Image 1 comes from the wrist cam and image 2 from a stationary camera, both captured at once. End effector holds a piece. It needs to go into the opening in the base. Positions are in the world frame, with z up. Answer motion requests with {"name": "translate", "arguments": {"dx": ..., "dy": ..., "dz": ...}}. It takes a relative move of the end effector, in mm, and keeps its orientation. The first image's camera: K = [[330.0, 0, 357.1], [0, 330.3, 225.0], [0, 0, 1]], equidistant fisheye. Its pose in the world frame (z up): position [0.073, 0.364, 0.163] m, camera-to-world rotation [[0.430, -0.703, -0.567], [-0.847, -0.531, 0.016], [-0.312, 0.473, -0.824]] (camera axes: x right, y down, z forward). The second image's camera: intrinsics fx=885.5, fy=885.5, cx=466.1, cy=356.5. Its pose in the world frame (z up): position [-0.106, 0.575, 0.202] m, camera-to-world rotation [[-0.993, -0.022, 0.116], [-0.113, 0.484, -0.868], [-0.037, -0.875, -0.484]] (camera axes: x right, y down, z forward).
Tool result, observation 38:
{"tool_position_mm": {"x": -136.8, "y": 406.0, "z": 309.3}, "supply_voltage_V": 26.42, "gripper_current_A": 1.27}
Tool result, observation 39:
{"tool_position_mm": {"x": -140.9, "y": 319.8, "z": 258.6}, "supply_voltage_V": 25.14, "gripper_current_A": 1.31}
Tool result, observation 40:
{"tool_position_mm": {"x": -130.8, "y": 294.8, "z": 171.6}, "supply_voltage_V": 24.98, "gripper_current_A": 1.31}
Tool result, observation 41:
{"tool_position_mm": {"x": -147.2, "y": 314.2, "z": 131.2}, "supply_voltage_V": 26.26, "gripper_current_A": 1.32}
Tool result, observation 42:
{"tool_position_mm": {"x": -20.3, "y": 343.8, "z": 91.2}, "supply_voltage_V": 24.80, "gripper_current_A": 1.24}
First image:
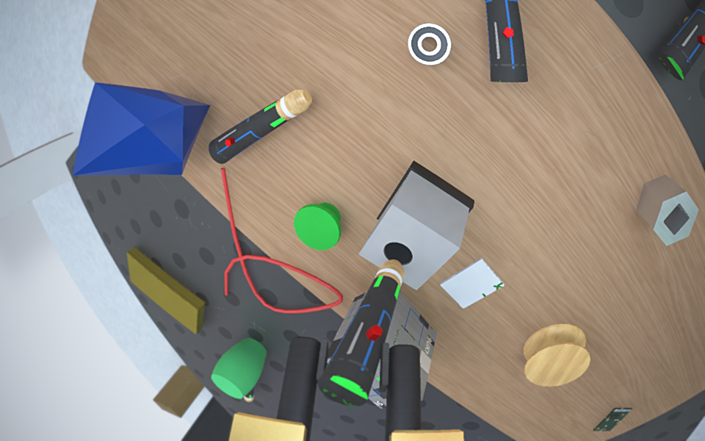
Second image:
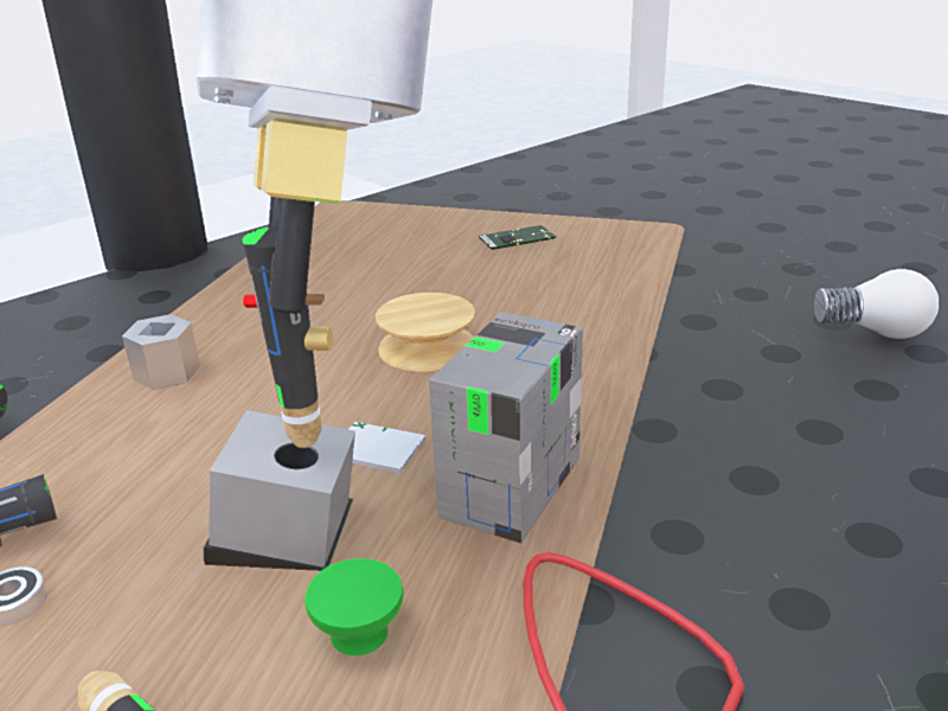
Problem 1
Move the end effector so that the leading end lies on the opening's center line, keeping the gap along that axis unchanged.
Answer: {"name": "translate", "arguments": {"dx": 2.4, "dy": 1.2, "dz": 0.5}}
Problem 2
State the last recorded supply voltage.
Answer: 24.80 V
